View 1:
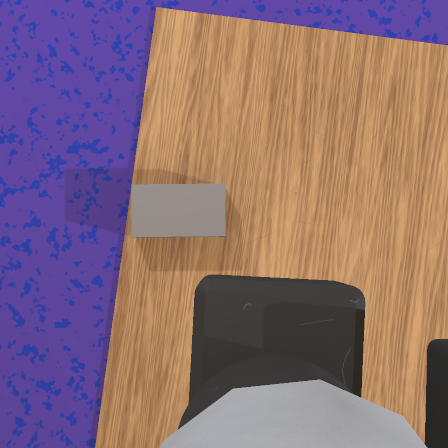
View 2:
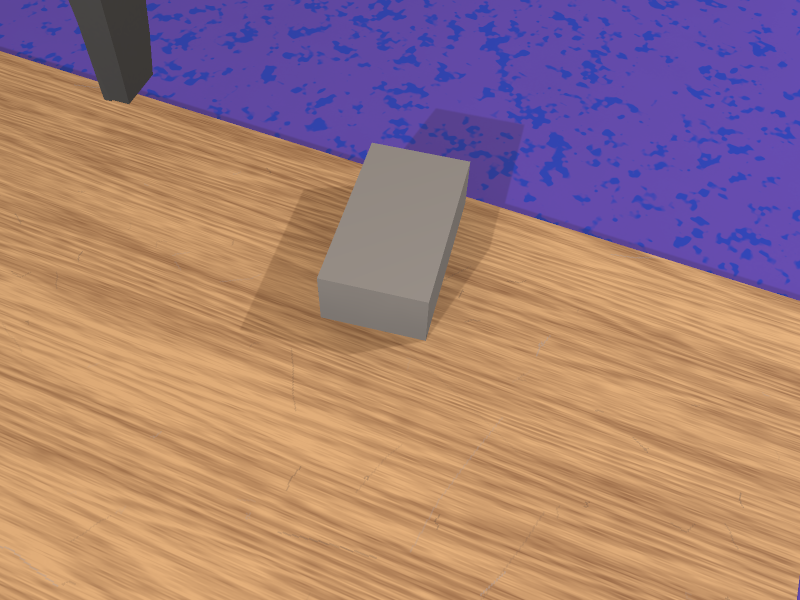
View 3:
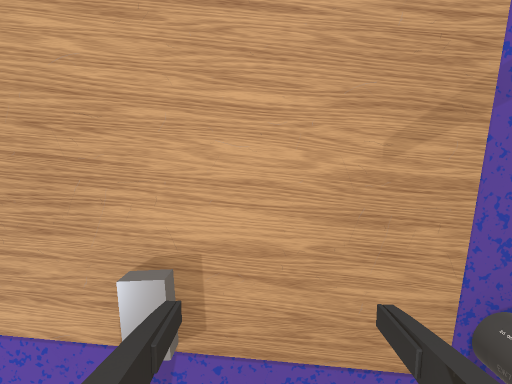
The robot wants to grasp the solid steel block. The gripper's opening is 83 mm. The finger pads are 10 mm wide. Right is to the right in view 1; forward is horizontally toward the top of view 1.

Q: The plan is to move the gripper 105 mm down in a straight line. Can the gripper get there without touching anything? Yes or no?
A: No
